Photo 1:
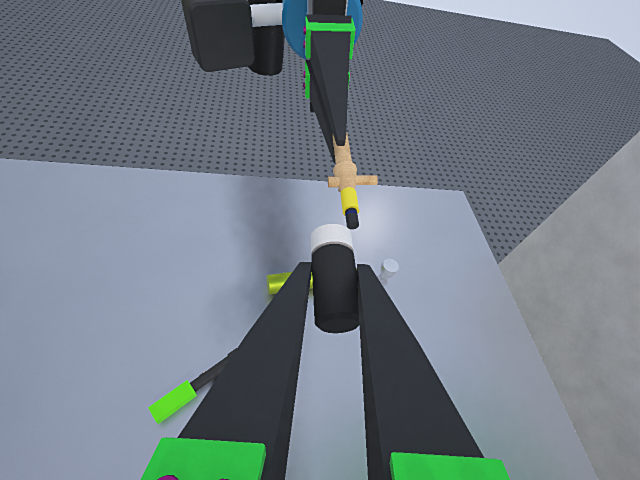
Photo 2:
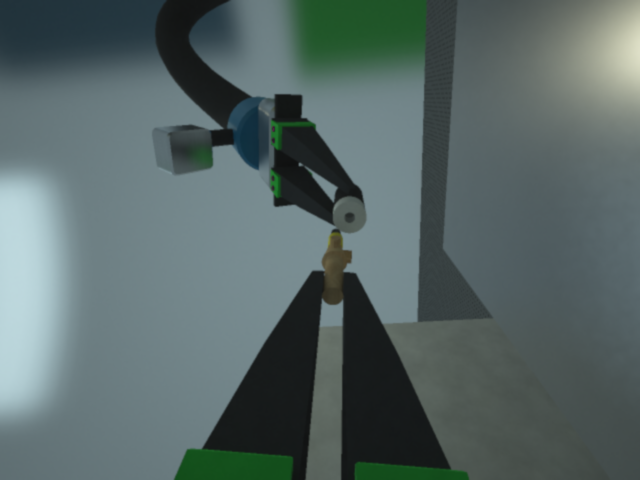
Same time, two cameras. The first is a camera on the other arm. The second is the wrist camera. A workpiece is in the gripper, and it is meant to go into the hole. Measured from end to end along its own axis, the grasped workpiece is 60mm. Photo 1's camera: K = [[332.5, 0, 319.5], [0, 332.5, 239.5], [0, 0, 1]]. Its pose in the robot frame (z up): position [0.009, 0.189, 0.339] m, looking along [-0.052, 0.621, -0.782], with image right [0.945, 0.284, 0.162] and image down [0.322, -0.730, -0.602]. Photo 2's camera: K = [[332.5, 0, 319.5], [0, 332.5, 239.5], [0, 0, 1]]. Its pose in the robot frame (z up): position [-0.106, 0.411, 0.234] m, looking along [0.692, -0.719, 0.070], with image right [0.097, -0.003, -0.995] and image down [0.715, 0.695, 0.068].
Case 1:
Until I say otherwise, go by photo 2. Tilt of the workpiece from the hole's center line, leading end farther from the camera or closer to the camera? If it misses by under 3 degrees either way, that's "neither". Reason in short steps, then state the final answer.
If it were straight, the workpiece would be seen about 23° from end-on
It's seen about 23° from end-on
Its rear end leans 23 - 23 = 0°
Answer: neither

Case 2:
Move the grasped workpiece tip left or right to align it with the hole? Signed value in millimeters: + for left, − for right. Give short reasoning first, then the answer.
Leading end at (335, 232), hole at (349, 217)
Gap along the axis ≈ 0.4 mm
Pushed straight in, it lands at (335, 232)
Its miss has a component of 13.7 px left
Scale that way ≈ 1.92 px/mm
Offset = 13.7 / 1.92 = 7.1 mm
Answer: -7.1

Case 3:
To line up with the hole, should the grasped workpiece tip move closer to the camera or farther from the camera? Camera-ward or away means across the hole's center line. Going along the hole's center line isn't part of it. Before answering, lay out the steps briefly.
Photo 2: leading end at (335, 232), hole at (349, 217)
Photo 1: leading end at (353, 225), hole at (330, 236)
Let g be the gap along the axis, d the offset away from photo 2's camera, and s the offset to the right in photo 2
s ≈ -7.1 mm
In photo 2 it looks 7.6 mm out along the axis: 0.34 g + 0.94 d + 0.06 s = 7.6
In photo 1 it looks 3.5 mm out along the axis: 0.81 g - 0.11 d - 0.58 s = 3.5
Solving: g = 0.4 mm, d = 8.4 mm
Answer: closer

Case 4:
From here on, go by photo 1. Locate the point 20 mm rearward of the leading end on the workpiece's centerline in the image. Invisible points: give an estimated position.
(347, 190)

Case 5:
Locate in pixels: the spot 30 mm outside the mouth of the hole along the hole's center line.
(326, 185)

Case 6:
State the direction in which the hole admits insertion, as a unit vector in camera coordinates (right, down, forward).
[0.06, 0.81, -0.58]

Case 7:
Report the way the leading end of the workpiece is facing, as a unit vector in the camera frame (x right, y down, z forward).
[0.06, 0.81, -0.58]

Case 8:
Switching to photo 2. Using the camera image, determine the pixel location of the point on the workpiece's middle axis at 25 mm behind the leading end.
(334, 254)

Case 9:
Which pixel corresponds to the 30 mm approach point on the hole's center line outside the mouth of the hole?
(350, 241)

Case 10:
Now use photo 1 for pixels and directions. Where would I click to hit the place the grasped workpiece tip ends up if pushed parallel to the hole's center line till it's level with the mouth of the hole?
(353, 226)
